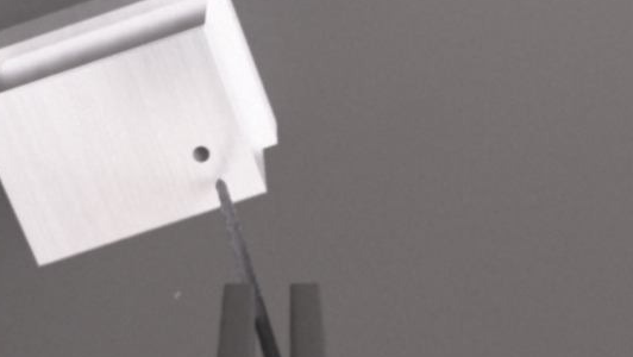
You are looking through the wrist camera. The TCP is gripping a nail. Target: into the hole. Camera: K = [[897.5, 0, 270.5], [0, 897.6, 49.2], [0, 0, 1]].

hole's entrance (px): (201, 154)
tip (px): (218, 178)
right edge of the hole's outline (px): (210, 154)
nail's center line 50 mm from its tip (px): (266, 339)
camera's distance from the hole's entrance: 15.9 cm
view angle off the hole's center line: 21 degrees
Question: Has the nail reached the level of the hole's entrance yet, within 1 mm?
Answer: yes
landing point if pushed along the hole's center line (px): (218, 178)
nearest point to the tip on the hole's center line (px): (201, 154)
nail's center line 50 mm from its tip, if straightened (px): (212, 337)
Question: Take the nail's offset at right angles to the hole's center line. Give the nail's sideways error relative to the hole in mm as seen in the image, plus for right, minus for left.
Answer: +3.4 mm
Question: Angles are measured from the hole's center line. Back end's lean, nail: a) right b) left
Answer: a
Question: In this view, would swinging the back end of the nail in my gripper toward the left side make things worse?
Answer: No
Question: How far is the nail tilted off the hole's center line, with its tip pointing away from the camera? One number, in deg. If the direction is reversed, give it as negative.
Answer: 0
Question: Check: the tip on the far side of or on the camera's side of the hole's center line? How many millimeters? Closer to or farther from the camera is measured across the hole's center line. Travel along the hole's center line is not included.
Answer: far side, 4.3 mm
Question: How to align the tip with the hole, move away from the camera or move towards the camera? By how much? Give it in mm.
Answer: towards, 4.3 mm
